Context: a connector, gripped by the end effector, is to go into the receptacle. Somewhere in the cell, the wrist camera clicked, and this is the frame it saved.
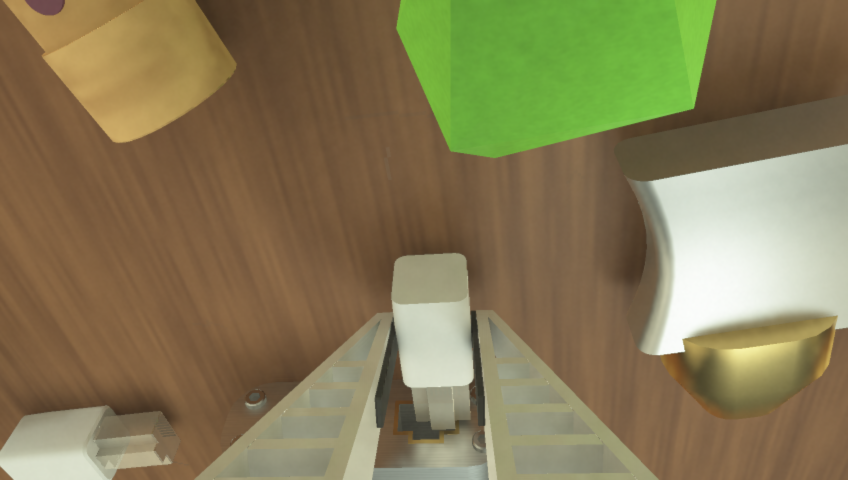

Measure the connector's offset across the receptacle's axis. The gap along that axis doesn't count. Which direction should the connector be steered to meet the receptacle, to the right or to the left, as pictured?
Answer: It should be steered to the left.
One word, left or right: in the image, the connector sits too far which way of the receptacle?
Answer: right
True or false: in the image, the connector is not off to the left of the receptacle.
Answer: True
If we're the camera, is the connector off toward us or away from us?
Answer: away from us
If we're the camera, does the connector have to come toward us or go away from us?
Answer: toward us
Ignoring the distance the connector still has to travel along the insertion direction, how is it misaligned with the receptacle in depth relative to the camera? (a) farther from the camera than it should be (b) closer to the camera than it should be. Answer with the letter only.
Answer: a
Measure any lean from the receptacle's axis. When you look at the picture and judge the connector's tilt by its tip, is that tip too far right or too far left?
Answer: The tip is too far right.
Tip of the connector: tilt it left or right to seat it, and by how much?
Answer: Left by 2°
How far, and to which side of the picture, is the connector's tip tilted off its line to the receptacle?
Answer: 2° to the right
